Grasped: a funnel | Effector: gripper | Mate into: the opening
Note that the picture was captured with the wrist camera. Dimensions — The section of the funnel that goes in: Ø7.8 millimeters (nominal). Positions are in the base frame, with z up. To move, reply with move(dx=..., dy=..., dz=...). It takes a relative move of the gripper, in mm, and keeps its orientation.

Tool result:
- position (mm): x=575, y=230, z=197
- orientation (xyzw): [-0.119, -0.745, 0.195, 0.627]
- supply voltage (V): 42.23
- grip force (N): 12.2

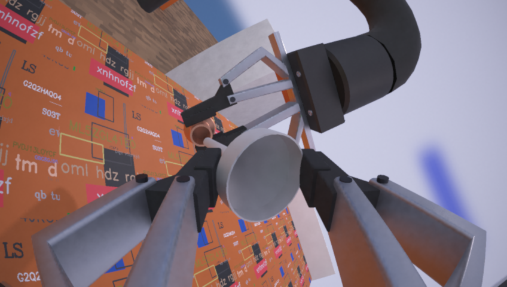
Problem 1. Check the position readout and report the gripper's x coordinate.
575
